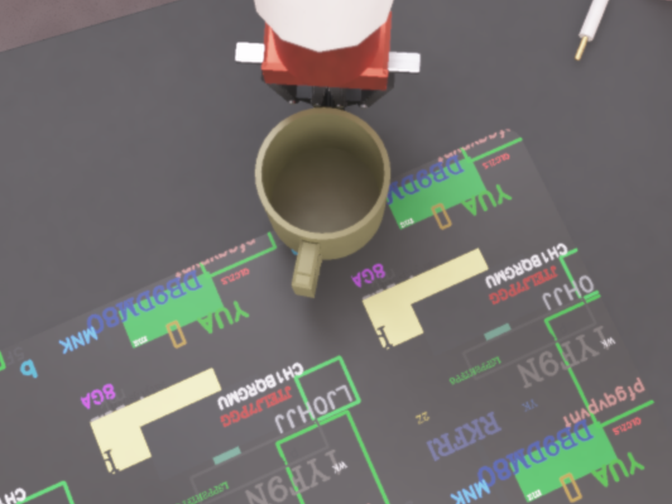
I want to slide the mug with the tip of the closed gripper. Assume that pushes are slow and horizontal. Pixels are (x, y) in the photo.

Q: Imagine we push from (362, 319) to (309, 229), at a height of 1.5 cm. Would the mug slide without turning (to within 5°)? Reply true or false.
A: false
